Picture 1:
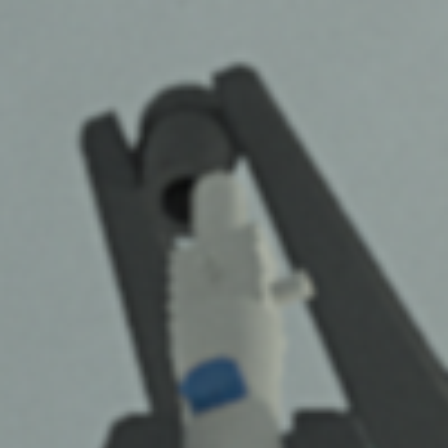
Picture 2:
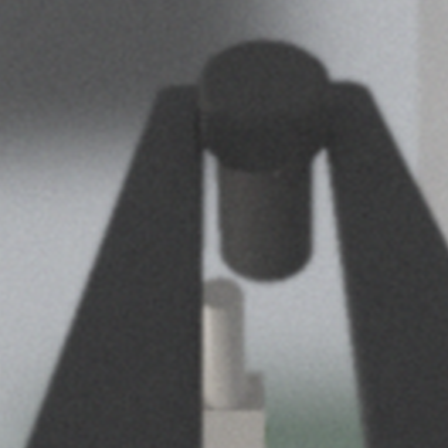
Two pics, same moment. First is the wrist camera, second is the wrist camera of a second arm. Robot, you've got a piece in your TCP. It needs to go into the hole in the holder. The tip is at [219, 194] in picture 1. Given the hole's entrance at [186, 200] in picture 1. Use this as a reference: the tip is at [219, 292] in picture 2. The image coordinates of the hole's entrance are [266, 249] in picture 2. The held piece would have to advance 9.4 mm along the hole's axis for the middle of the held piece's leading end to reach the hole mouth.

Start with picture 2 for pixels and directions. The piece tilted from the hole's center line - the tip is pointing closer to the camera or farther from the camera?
farther

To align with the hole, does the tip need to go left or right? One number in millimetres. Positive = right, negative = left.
5.3

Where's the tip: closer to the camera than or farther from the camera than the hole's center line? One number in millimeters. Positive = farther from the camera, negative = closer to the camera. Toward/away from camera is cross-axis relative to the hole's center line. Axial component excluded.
2.8

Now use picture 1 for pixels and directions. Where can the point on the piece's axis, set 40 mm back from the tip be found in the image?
[230, 390]

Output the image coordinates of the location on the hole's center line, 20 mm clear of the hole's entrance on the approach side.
[182, 272]

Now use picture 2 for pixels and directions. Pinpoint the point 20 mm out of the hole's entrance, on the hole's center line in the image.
[267, 375]

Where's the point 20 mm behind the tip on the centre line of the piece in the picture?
[224, 420]

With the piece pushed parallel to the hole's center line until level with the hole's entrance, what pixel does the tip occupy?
[217, 231]

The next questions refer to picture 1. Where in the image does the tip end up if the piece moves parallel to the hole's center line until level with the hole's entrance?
[219, 163]

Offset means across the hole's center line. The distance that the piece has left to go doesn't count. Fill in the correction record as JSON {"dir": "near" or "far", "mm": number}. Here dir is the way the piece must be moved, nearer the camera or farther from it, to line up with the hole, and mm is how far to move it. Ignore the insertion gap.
{"dir": "far", "mm": 4.7}
